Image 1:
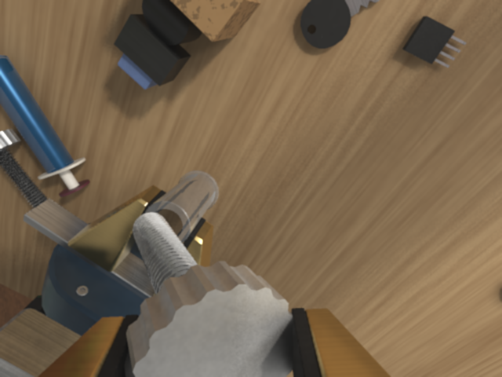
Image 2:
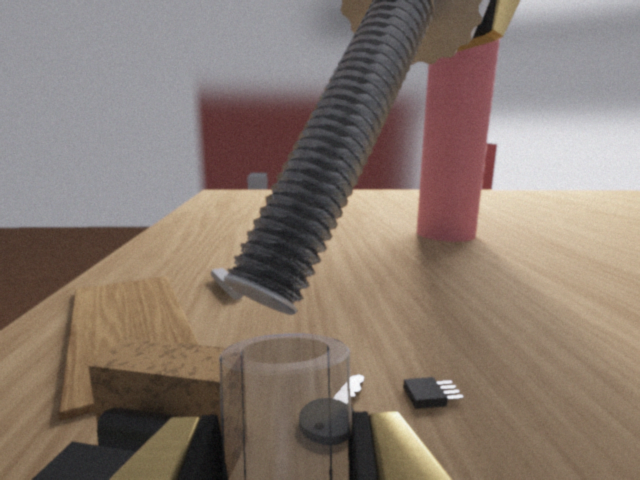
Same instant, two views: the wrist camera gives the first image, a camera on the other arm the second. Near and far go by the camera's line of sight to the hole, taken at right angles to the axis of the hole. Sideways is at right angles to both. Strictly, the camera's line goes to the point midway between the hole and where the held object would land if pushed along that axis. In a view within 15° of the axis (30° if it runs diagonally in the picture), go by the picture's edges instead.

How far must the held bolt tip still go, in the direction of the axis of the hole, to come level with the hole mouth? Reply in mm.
7.5 mm
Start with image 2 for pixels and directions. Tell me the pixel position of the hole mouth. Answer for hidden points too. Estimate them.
x=285, y=349
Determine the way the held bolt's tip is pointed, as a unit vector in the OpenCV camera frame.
[-0.41, 0.86, -0.31]
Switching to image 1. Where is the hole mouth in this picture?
x=166, y=224
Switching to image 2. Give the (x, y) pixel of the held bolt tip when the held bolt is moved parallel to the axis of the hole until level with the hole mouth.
x=260, y=350
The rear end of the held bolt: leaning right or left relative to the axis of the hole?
Right
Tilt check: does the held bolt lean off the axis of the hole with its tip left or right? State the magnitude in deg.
Left, 28 degrees
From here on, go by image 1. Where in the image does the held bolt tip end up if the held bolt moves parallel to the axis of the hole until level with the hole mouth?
x=157, y=220
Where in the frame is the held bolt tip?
x=149, y=227
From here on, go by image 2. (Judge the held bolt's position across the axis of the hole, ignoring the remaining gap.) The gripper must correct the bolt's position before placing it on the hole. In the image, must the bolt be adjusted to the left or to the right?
To the right
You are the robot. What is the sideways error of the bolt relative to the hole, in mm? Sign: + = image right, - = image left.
-3.6 mm
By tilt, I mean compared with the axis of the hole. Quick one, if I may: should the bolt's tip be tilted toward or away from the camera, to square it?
Away
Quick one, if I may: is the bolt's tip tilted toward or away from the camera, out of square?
Toward
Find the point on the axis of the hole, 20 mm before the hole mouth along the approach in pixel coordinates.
x=281, y=210
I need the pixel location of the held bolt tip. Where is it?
x=258, y=298
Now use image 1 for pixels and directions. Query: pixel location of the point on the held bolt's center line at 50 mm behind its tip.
x=188, y=300
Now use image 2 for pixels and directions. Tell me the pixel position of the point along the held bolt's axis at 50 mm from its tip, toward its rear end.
x=383, y=48
